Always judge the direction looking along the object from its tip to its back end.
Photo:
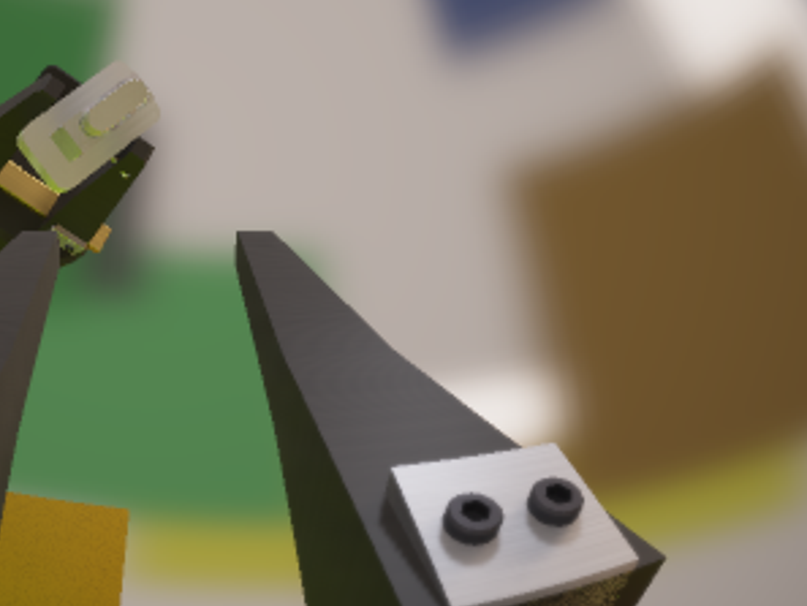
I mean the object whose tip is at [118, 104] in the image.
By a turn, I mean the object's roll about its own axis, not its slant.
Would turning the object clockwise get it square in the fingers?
no
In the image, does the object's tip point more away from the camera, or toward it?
toward
